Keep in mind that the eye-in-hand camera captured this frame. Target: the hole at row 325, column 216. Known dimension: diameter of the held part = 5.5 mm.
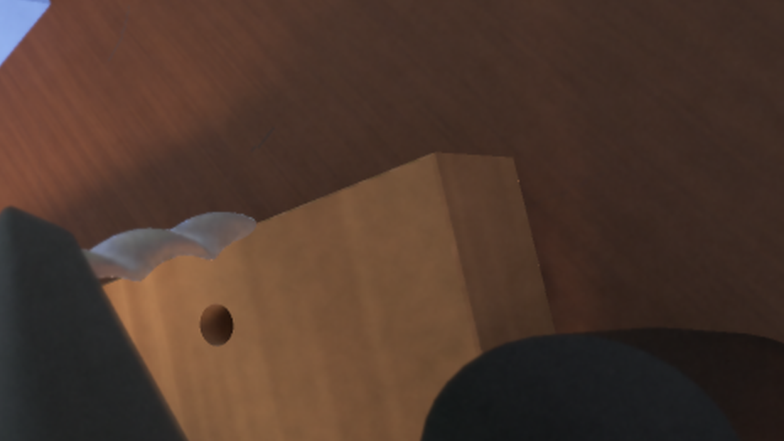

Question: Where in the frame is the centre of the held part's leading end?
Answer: [236, 229]

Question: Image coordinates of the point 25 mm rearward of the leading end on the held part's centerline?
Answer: [104, 264]

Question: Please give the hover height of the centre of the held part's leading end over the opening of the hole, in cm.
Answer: 0.80 cm

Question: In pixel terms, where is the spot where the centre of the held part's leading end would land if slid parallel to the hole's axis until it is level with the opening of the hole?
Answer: [280, 229]

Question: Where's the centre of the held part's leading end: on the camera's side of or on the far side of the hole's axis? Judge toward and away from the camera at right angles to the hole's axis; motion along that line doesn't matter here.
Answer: camera's side

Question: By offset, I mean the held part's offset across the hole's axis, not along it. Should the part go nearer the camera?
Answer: No

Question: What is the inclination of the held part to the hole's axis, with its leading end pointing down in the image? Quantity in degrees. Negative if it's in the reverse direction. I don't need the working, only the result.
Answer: -8

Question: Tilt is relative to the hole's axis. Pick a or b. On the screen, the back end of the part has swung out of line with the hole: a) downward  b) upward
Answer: a

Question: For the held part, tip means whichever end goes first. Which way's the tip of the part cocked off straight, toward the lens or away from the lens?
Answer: Away

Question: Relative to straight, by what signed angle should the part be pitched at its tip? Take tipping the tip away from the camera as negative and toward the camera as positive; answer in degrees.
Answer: +8°
